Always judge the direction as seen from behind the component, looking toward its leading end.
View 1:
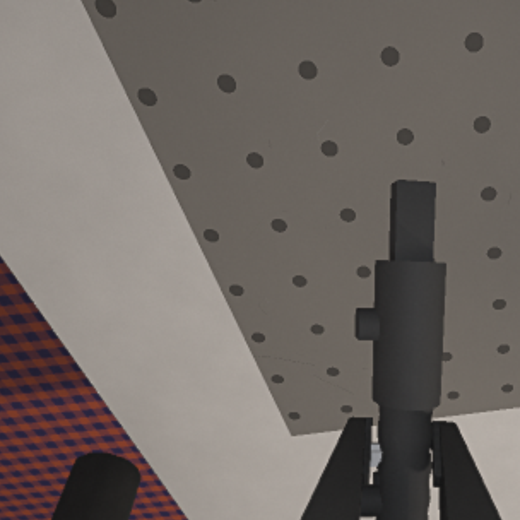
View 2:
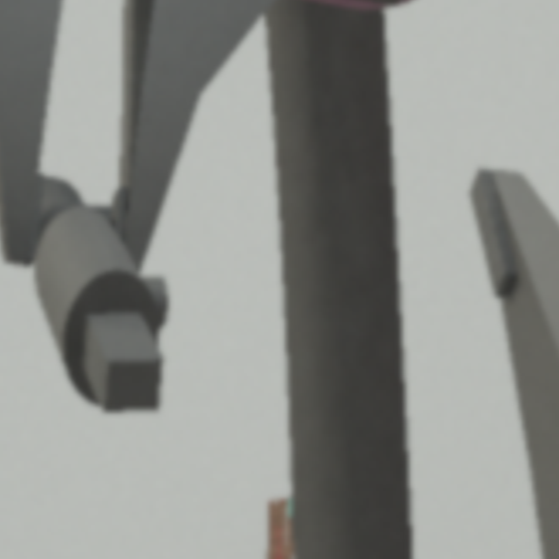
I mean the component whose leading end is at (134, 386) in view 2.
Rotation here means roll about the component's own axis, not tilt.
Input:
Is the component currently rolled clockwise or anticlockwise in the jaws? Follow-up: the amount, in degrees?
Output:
clockwise, 8°

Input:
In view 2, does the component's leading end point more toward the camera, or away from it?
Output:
toward

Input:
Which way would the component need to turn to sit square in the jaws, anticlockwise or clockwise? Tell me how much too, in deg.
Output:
anticlockwise, 8°
